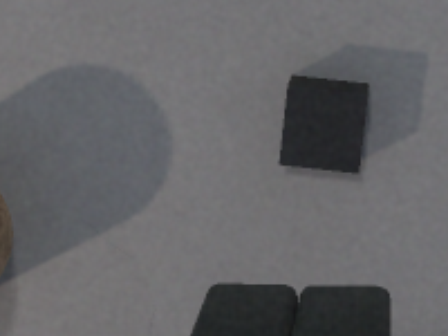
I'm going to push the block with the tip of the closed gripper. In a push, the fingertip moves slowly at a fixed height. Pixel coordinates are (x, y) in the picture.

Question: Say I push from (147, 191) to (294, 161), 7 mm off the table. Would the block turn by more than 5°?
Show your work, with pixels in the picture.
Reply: In the picture, it goes mostly right.
The center of mass is at (324, 123).
The push's line passes below the center of mass.
Pushing right, below the center of mass, turns it counterclockwise.
Answer: Yes
